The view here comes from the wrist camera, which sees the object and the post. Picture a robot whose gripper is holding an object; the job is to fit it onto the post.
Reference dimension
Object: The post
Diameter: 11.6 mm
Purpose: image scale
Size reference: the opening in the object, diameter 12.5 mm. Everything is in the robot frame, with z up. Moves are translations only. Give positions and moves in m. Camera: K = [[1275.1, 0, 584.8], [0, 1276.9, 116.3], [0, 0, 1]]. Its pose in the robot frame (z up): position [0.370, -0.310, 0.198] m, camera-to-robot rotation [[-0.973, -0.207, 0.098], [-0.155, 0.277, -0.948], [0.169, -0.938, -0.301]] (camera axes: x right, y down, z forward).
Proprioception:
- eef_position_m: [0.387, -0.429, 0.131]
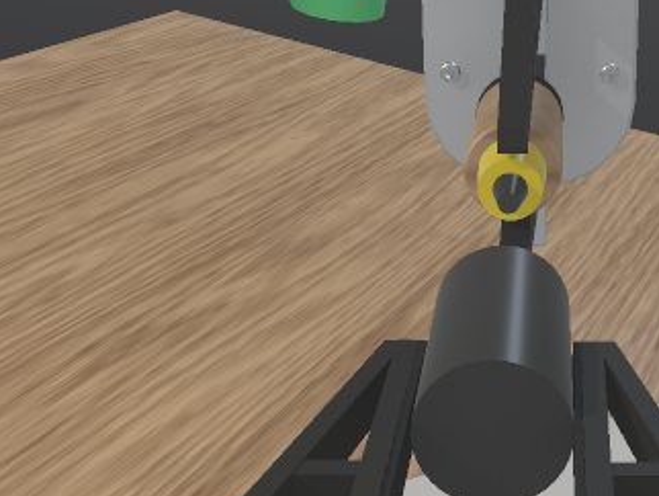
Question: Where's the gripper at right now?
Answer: [0.387, -0.429, 0.131]

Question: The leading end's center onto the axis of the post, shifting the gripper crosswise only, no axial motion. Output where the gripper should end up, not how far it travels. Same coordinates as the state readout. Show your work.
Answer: Now at [0.387, -0.429, 0.131]
Move by [0.001, 0.000, -0.006]
x: 0.387 + 0.001 = 0.388
y: -0.429 + 0.000 = -0.429
z: 0.131 - 0.006 = 0.125
Answer: [0.388, -0.429, 0.125]
